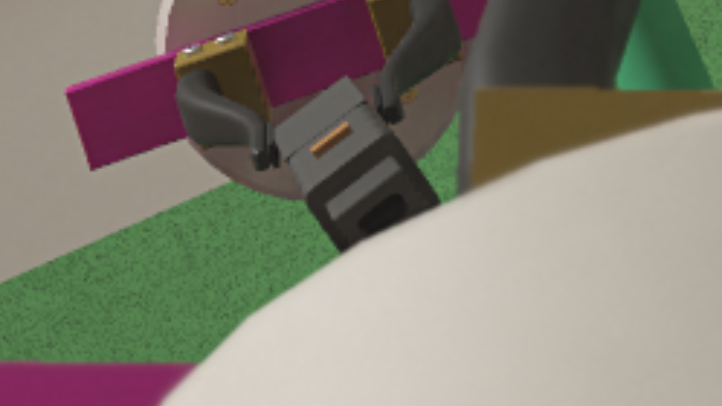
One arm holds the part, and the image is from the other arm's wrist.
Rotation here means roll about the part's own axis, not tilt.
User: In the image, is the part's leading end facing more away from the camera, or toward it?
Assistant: Toward
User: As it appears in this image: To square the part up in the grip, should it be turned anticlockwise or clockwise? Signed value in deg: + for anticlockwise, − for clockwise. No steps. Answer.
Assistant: -17
